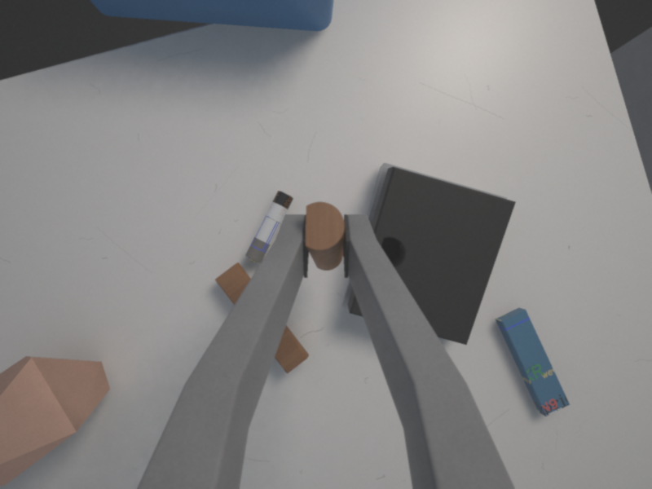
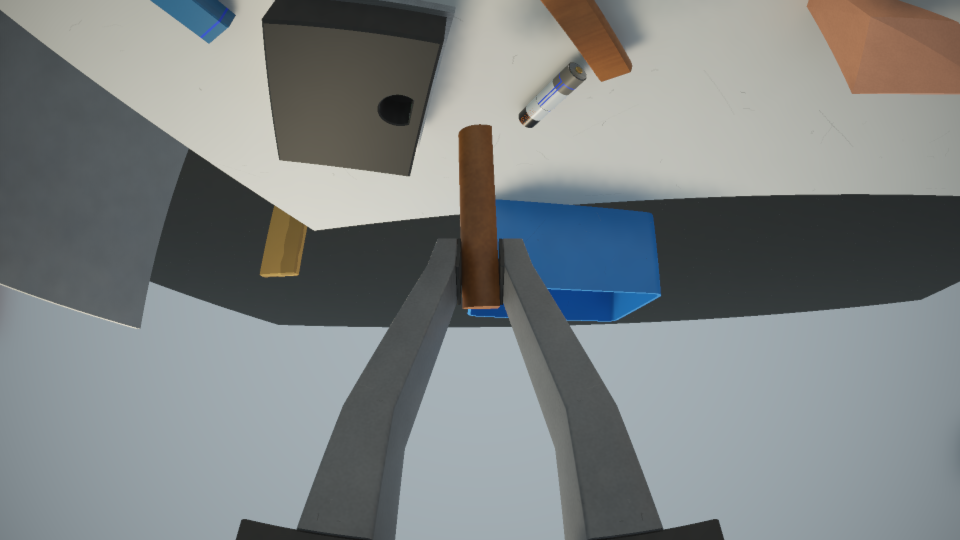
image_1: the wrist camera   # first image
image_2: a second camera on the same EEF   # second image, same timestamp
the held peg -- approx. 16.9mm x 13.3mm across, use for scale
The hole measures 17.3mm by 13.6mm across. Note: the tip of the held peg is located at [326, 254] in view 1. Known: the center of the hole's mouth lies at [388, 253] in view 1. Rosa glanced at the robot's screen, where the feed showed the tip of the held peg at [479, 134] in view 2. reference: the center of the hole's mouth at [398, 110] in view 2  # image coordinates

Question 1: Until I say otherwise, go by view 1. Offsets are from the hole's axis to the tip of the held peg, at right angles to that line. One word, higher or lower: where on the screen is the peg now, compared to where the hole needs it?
higher
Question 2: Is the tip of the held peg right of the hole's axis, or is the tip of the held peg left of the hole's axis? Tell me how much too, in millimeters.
left, 34.1 mm
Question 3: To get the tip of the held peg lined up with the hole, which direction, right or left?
right
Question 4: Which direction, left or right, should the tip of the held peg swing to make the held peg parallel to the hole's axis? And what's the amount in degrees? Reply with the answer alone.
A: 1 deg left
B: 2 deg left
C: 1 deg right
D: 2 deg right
B
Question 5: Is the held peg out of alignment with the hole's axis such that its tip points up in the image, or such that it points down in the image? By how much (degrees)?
down, 17 deg
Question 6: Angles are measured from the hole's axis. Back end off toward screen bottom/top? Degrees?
Toward screen top, 17°
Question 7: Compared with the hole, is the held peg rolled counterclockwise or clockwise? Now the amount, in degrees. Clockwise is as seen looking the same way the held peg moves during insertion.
counterclockwise, 16 deg
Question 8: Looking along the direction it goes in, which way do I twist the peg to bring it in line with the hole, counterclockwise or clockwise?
Twist it 16° clockwise.
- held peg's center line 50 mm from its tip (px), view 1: [322, 235]
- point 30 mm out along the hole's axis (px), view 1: [398, 263]
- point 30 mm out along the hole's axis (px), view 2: [389, 163]
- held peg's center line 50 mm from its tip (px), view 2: [483, 256]
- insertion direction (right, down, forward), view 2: [0.00, -0.90, 0.44]
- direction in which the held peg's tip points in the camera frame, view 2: [-0.04, -0.99, 0.15]
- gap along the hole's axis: 13.5 mm
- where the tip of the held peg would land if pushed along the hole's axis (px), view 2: [479, 111]
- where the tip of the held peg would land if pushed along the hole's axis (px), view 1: [326, 250]
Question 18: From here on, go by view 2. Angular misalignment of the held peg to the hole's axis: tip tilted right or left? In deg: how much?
left, 4 deg
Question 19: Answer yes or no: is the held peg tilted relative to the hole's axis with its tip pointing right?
no
